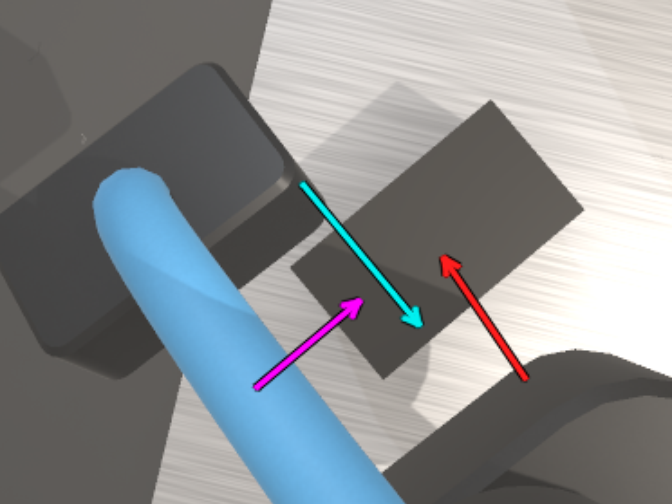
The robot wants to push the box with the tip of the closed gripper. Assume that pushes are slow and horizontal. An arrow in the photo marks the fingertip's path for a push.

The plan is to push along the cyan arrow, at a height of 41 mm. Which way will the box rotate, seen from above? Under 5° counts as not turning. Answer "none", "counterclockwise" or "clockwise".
counterclockwise
